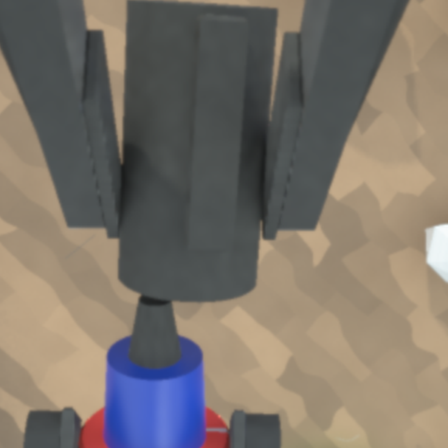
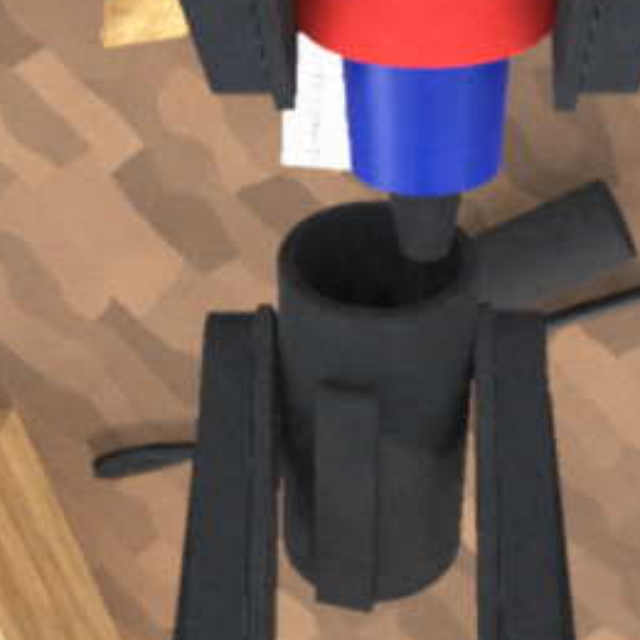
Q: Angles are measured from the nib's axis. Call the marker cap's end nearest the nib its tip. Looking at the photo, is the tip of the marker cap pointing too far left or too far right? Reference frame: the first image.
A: It's pointing too far left.
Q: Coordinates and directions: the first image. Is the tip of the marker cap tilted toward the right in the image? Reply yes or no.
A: no
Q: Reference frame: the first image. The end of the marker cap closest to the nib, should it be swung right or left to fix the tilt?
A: It should be swung right.
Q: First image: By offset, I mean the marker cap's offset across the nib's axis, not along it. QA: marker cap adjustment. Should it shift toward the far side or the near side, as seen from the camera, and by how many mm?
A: Near side, 2 mm
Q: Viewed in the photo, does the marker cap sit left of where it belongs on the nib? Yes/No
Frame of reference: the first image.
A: No
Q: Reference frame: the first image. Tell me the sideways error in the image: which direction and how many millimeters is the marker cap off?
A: Right, 4 mm
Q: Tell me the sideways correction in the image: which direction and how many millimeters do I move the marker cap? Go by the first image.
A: Left, 4 mm
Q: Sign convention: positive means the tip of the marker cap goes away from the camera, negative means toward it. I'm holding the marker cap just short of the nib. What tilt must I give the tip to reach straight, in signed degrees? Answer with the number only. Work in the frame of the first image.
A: 7.7
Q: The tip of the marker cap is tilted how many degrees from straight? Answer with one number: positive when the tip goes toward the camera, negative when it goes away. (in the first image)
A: +7.7°
